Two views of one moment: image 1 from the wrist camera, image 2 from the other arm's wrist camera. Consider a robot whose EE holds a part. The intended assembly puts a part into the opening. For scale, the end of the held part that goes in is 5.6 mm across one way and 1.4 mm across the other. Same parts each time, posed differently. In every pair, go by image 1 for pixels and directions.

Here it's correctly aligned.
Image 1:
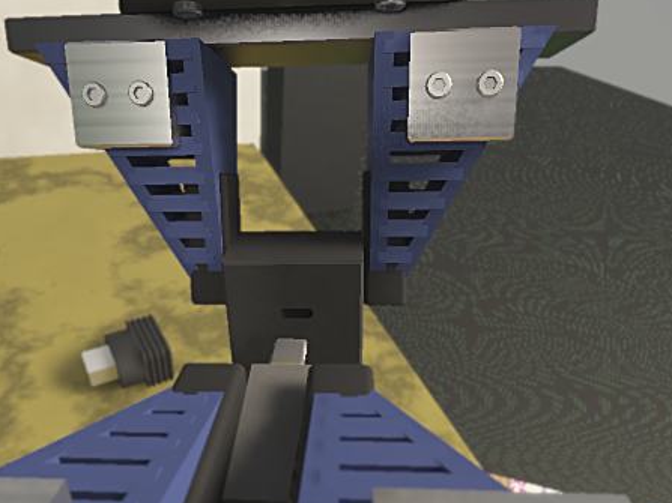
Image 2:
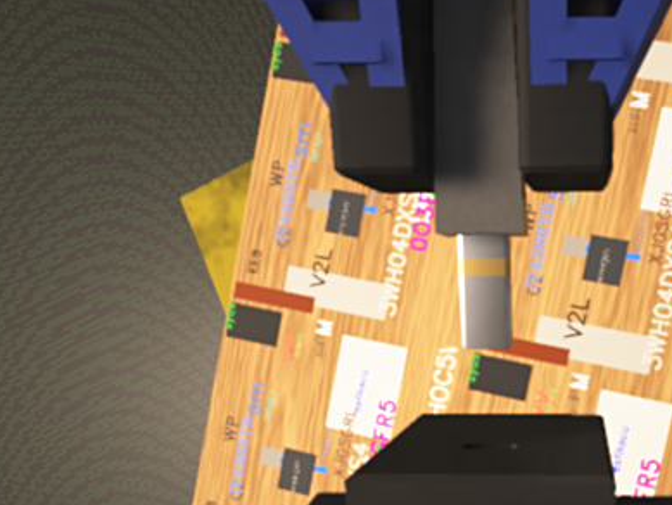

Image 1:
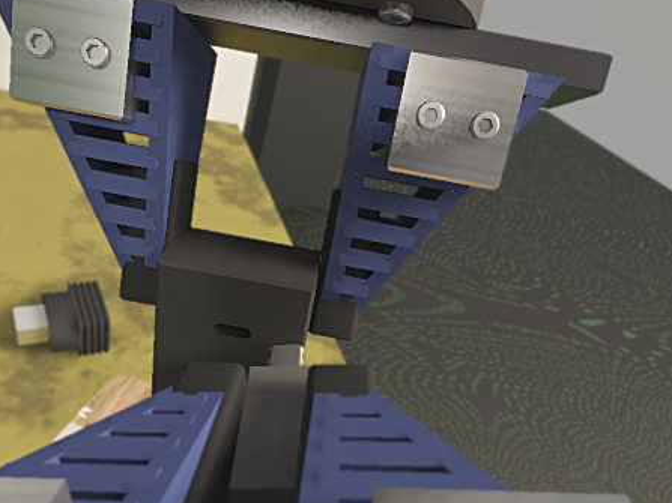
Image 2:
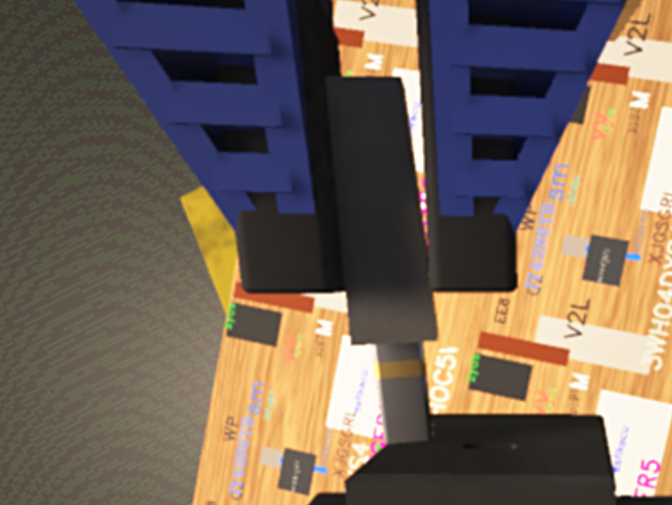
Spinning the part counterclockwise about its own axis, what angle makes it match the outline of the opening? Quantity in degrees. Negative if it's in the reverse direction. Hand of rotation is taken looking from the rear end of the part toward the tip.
-11
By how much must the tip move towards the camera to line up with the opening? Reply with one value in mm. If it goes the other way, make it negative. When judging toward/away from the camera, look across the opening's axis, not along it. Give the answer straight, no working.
0.0
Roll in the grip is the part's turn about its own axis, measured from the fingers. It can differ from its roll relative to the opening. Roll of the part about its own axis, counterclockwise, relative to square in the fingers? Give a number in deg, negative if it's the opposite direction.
0
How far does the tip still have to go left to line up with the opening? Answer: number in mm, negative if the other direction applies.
9.5
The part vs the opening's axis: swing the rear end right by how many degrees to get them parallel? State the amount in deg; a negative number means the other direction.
-1
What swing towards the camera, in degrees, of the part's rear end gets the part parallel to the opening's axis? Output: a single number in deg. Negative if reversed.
-5
